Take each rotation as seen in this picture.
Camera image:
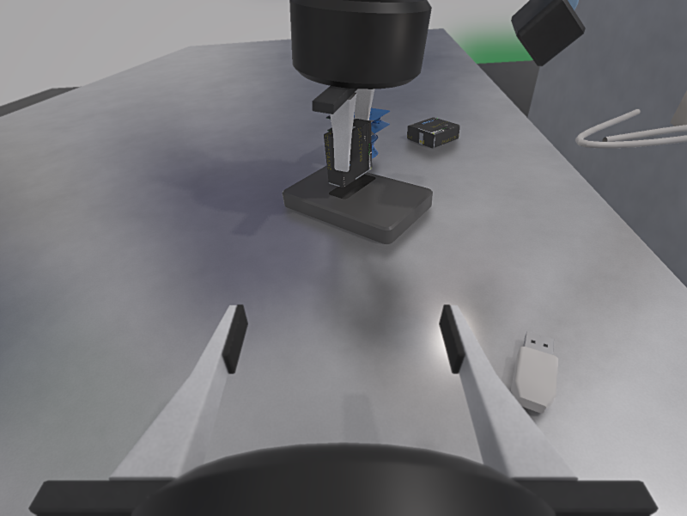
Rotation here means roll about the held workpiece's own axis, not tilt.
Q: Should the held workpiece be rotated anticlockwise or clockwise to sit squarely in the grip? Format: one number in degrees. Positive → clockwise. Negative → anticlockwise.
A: -21
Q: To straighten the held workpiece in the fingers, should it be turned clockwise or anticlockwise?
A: Anticlockwise
